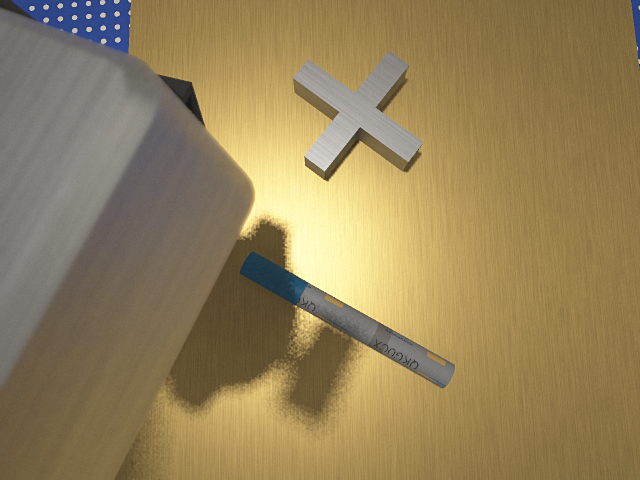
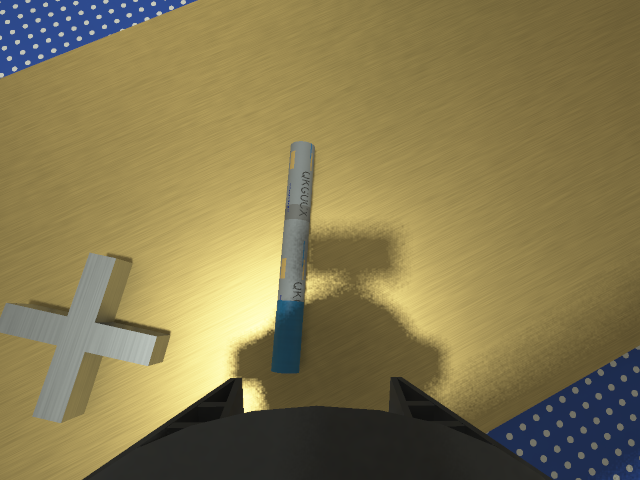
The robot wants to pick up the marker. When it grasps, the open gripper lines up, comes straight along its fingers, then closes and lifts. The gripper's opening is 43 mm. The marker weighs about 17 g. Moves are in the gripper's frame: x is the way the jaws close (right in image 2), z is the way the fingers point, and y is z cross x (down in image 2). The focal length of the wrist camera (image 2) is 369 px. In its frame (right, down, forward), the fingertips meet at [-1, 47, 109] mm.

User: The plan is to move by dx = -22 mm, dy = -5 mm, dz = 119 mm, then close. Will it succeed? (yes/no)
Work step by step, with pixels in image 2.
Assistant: Open fingertips: [244, 264] and [316, 264]
Their height above the table: 11 mm
Way in: clear.
The fingers overlap it by 9 mm from their tips.
Width at the pads: 15 mm
Once gripped, the pads press on it about 10° from head-on.
Weight: about 17 g
Center of mass: [294, 252]
The pads can hold that.
Answer: yes

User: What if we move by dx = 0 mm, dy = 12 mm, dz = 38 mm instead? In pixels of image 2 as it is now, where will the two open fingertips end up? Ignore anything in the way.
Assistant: [262, 363] and [369, 362]

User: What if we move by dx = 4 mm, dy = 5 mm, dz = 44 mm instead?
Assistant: [275, 340] and [379, 340]
